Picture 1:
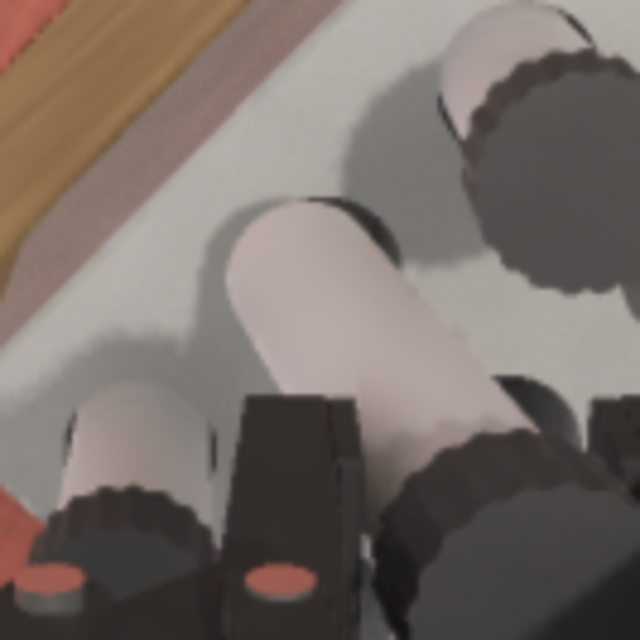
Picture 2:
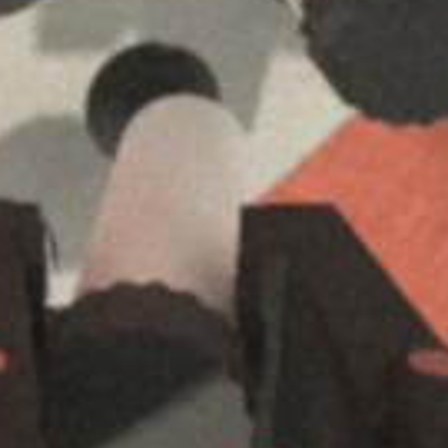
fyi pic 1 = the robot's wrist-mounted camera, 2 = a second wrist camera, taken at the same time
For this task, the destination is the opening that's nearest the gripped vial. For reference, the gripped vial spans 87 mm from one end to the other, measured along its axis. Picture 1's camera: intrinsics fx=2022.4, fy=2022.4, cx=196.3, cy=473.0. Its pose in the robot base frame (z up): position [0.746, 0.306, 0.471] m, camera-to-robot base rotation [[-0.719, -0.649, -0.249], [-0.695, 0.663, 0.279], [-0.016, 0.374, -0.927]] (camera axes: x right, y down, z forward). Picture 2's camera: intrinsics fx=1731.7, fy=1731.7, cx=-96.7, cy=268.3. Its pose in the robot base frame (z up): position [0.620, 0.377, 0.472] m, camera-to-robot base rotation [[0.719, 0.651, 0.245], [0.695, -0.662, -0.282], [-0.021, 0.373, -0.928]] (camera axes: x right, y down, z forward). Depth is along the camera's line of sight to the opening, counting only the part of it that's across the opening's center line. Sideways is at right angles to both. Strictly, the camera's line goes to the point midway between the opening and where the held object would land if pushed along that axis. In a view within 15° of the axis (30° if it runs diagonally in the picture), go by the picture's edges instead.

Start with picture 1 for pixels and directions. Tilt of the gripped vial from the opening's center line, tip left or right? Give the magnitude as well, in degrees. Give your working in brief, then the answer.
Tip at [299, 272]
50 mm back along its center line: [415, 433]
If it were straight, that would be at [316, 426]
The difference has a component of 97.3 px right
At about 10.96 px/mm, that's 97.3 / 10.96 = 8.9 mm
Its tail end leans asin(8.9 / 50) = 10° that way, so its tip points left
=> 10° left
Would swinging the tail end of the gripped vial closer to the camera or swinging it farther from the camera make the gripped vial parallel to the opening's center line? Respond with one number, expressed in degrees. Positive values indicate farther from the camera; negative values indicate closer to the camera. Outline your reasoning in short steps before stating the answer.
Tip at [299, 272]
50 mm back along its center line: [415, 433]
If it were straight, that would be at [316, 426]
The difference has a component of 22.9 px farther from the camera
At about 10.2 px/mm, that's 22.9 / 10.2 = 2.2 mm
Its tail end leans asin(2.2 / 50) = 3° that way, so its tip points closer to the camera
=> -3
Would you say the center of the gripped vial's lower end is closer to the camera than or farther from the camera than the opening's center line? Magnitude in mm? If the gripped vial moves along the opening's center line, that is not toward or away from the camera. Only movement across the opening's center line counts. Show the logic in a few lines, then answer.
Picture 1: tip at [299, 272], opening at [323, 274]
Picture 2: tip at [184, 155], opening at [152, 107]
Let g be the gap along the axis, d the offset away from picture 1's camera, and s the offset to the right in picture 1
s ≈ -2.7 mm
In picture 1 it looks -0.6 mm out along the axis: 0.28 g + 0.96 d + 0.02 s = -0.6
In picture 2 it looks 7.6 mm out along the axis: 0.31 g - 0.92 d - 0.25 s = 7.6
Solving: g = 11.1 mm, d = -3.8 mm
=> 3.8 mm closer
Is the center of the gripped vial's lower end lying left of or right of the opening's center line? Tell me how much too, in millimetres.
2.7 mm left
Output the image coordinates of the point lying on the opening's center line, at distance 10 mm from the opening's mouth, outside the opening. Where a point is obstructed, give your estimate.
[326, 298]
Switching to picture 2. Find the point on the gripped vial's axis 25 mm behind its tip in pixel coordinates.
[173, 214]
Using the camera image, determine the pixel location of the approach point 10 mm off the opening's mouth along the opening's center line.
[161, 128]
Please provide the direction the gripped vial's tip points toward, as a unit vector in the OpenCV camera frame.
[0.20, -0.35, 0.92]
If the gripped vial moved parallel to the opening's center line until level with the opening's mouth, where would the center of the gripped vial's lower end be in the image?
[174, 131]
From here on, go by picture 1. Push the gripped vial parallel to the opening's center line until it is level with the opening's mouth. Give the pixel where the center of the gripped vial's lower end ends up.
[296, 246]
